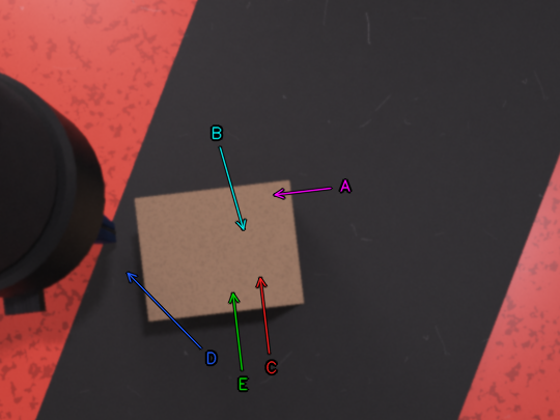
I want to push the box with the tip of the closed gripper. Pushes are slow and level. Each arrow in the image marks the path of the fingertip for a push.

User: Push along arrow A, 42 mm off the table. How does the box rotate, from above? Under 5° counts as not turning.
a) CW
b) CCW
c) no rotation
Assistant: b
